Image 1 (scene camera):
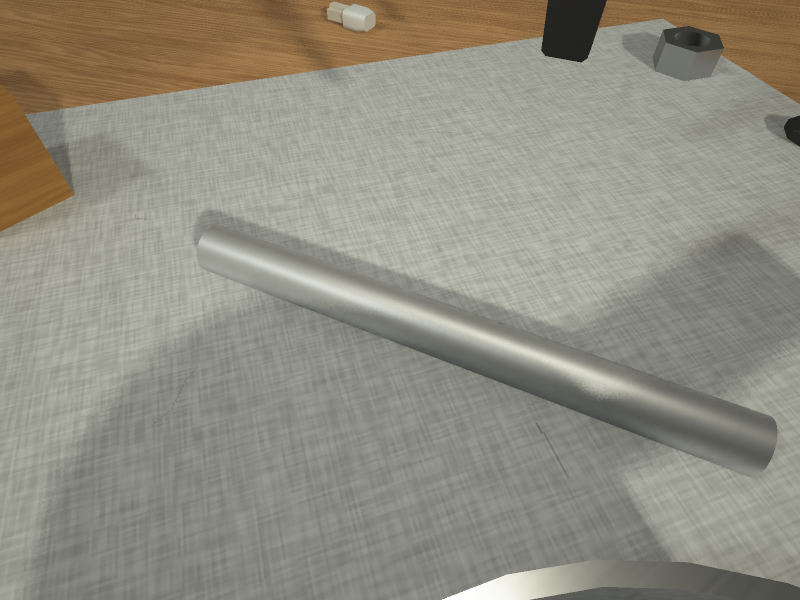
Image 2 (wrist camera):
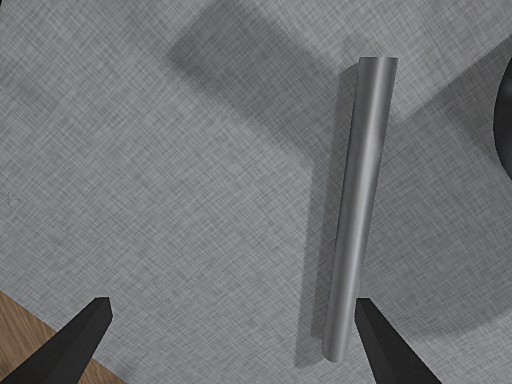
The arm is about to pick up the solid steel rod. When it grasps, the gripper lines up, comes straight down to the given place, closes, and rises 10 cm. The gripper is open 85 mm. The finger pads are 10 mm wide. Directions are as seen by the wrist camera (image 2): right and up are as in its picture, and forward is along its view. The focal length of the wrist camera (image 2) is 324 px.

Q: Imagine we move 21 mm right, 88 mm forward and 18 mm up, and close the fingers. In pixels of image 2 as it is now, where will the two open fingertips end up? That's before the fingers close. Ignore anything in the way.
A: (207, 227) and (344, 227)

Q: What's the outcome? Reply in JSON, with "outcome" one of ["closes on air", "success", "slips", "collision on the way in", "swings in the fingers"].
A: {"outcome": "collision on the way in"}

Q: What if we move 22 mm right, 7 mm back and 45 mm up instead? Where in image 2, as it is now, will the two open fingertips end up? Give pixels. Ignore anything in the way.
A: (169, 176) and (431, 175)

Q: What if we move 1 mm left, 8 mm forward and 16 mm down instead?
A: (117, 342) and (345, 343)
